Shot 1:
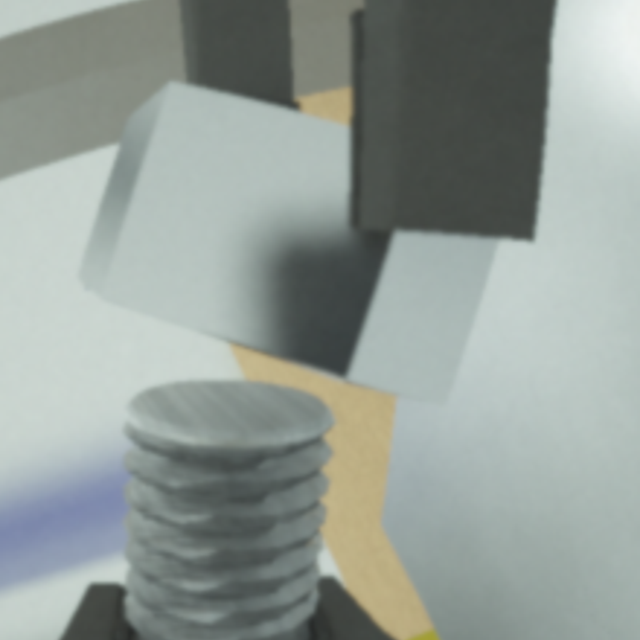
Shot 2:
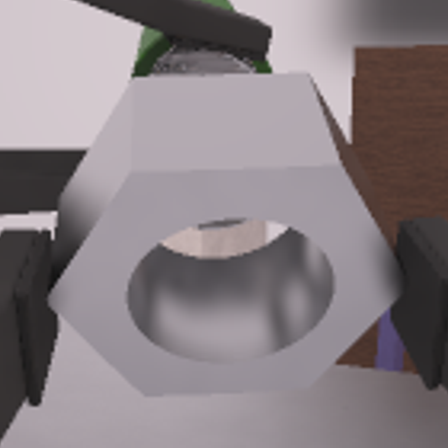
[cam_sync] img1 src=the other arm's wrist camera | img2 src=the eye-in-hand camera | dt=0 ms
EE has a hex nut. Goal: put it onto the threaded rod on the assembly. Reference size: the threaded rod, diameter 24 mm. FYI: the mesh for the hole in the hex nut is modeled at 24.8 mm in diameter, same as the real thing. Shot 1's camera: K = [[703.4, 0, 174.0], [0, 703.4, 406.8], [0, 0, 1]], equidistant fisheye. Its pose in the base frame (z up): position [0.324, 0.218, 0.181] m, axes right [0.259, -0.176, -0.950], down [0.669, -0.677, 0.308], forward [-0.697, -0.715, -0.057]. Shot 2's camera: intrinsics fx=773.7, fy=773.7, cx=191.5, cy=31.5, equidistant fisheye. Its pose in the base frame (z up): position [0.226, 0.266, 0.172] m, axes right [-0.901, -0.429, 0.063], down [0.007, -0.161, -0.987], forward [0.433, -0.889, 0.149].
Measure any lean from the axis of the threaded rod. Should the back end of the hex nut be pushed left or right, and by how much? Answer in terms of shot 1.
Left, 16°
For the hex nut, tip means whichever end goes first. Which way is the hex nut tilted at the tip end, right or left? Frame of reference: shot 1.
Left
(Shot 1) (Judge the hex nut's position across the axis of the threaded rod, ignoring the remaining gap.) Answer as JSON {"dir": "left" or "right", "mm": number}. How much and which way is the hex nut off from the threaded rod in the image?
{"dir": "right", "mm": 2.4}
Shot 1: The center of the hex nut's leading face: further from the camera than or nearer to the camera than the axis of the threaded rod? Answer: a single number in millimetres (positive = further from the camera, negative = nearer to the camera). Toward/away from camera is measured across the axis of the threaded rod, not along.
+1.0
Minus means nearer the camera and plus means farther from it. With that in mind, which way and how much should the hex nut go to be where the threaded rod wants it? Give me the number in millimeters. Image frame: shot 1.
-1.0 mm
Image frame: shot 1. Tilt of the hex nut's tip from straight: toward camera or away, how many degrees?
Toward, 7°
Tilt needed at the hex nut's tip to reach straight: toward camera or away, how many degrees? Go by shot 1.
Away, 7°
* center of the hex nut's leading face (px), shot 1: (253, 339)
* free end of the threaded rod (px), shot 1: (229, 401)
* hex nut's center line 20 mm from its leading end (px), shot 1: (309, 168)
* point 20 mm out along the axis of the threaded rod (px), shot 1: (234, 219)
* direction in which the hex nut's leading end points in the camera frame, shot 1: [-0.30, 0.94, 0.17]
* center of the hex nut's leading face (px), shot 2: (218, 193)
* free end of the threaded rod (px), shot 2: (214, 160)
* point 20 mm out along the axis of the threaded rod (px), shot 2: (223, 210)
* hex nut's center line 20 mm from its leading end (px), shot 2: (231, 295)
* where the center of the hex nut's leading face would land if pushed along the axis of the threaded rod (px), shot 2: (215, 177)
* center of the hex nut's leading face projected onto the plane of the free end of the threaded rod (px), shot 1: (251, 400)
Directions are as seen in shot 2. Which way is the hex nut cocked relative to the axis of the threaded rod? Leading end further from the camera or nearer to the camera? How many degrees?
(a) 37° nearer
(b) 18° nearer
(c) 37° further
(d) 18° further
b
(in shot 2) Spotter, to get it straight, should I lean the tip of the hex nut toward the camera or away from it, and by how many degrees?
Away from the camera, 18°
